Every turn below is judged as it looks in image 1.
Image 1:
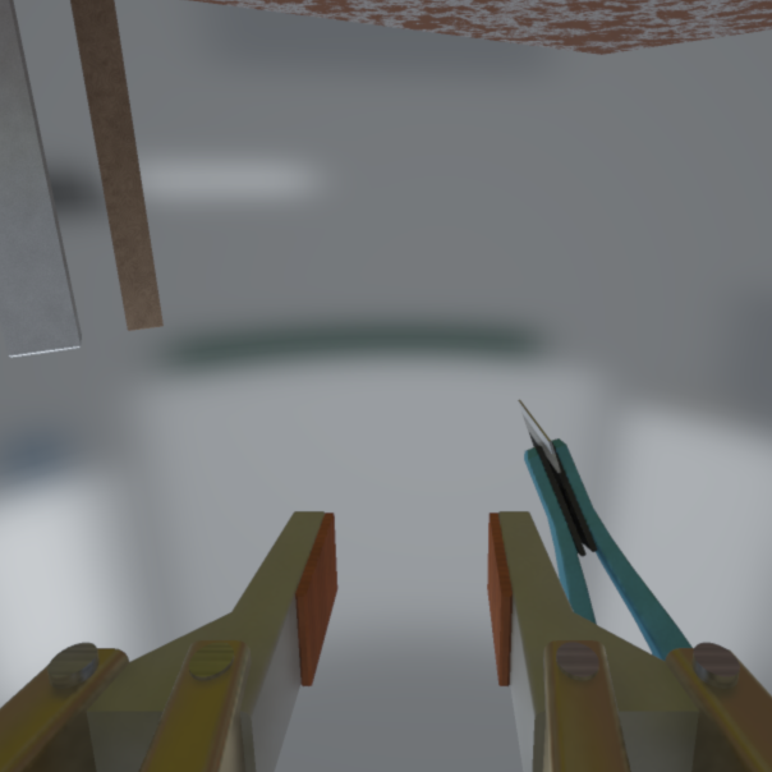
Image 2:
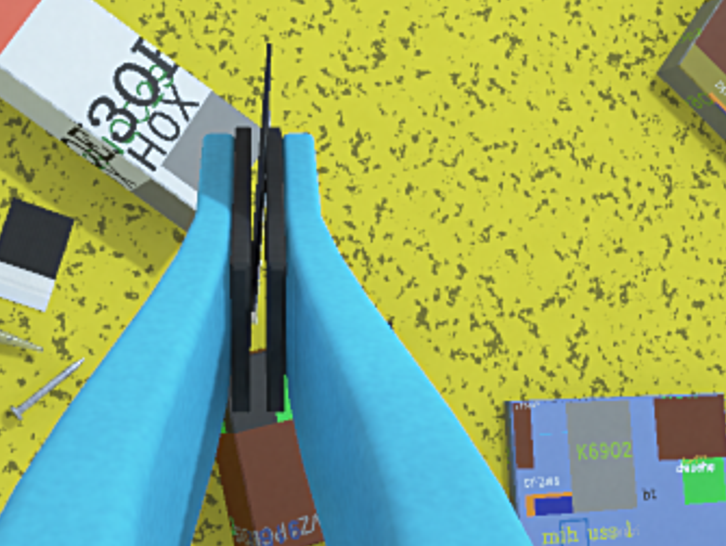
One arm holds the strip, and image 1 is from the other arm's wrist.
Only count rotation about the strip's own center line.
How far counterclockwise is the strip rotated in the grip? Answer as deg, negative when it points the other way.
+4
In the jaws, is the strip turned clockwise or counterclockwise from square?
Counterclockwise
